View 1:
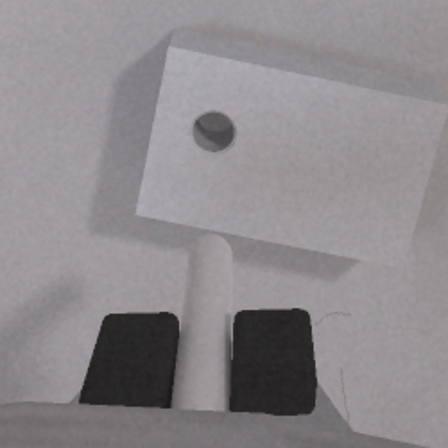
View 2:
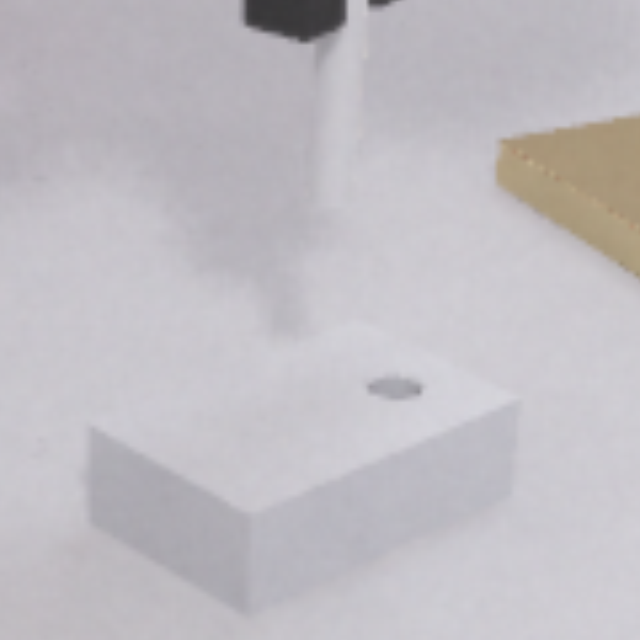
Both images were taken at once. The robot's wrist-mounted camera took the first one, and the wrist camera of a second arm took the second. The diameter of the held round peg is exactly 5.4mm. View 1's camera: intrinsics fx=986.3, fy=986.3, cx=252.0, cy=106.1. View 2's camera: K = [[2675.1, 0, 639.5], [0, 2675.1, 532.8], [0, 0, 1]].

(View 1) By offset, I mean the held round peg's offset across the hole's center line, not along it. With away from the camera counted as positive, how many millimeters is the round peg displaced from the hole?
9.1 mm

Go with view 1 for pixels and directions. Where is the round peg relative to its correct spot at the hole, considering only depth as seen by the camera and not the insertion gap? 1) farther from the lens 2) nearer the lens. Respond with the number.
1

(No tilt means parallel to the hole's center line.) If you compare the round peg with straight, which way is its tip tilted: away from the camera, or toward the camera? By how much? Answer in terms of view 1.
Away from the camera, 3 degrees

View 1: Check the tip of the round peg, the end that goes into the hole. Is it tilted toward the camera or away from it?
Away from it

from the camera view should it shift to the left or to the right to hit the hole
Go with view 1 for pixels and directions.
to the left

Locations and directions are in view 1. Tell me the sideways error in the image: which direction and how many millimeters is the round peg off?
Right, 1.5 mm
